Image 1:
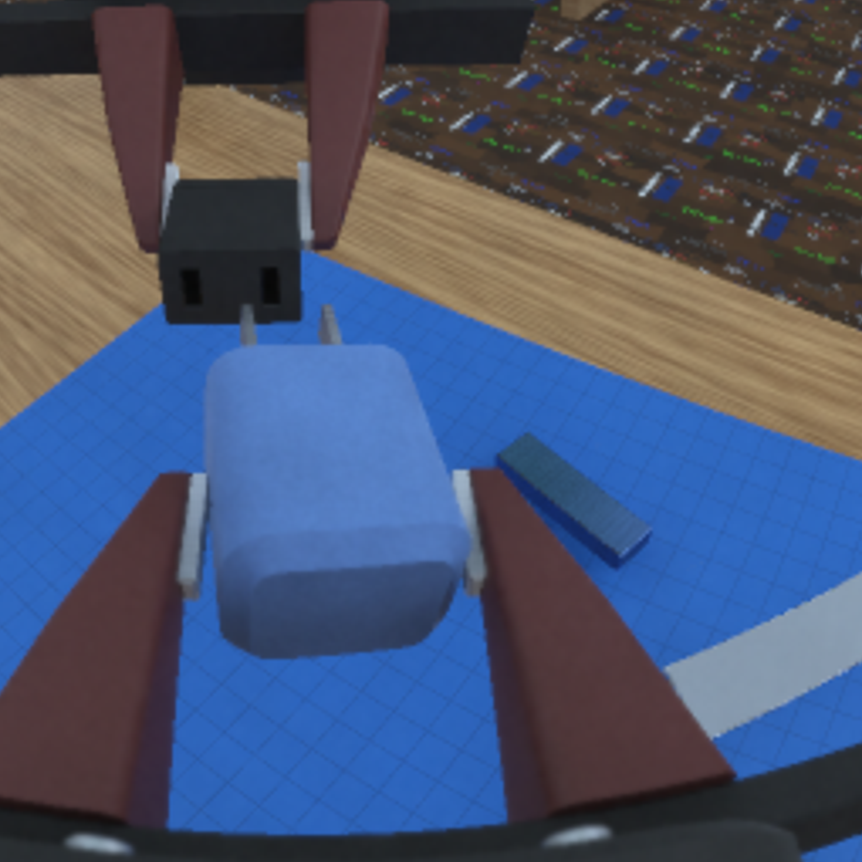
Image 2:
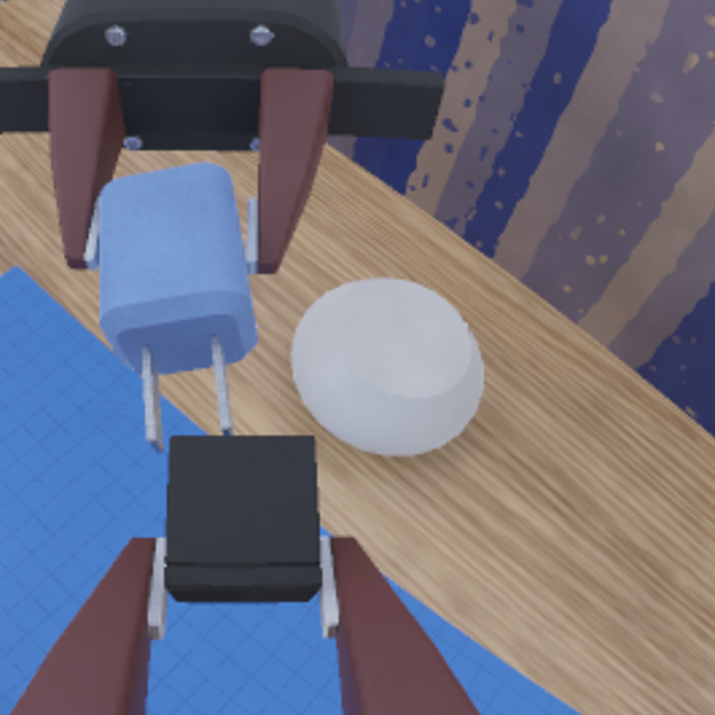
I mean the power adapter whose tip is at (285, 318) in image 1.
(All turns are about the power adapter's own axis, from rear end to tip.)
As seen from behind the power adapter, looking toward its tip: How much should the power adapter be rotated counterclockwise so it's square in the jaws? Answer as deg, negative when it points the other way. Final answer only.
7
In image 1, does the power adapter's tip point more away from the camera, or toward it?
Away
